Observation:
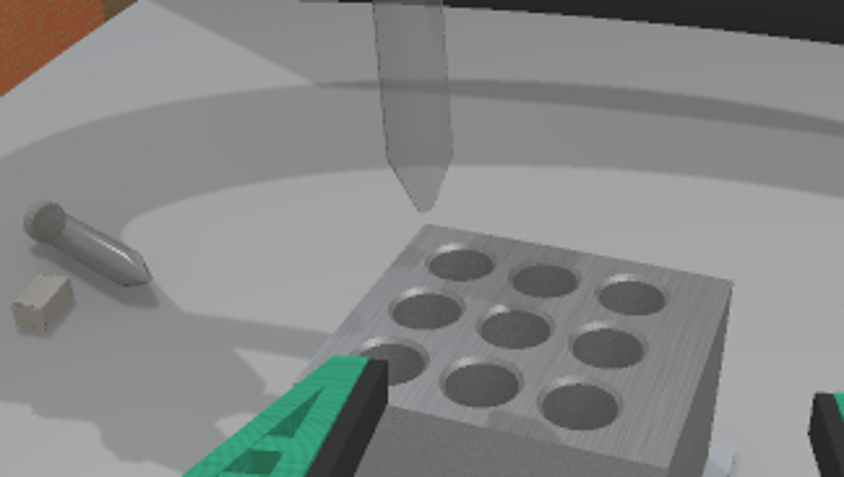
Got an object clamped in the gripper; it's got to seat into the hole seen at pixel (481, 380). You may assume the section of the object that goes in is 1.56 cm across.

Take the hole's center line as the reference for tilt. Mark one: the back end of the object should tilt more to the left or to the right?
right
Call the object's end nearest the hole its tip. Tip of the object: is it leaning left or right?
Right.
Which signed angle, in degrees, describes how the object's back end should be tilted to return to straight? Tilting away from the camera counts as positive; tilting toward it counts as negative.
-3°
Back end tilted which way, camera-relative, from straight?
Away from the camera.
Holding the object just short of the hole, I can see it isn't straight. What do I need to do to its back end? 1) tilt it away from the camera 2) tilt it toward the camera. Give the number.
2
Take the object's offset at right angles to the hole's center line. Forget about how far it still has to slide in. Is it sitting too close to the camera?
No
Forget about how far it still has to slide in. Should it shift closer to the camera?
Yes
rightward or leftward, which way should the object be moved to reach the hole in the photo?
rightward
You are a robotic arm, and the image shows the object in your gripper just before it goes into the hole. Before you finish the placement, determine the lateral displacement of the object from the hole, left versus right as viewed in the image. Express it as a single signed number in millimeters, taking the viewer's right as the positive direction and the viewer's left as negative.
-13 mm
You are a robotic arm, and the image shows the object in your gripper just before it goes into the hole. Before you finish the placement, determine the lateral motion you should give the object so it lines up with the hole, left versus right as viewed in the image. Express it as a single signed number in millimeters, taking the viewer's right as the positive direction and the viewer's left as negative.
+13 mm
